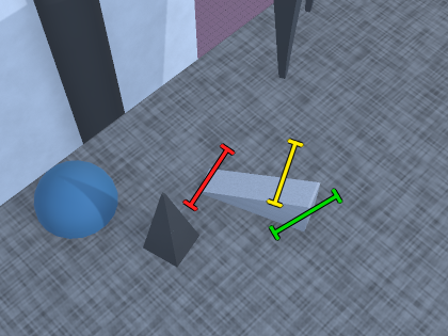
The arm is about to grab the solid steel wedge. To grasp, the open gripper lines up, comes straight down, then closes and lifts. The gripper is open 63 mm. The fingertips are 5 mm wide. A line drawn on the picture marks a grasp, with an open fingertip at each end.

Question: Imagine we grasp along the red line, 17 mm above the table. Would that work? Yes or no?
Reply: No
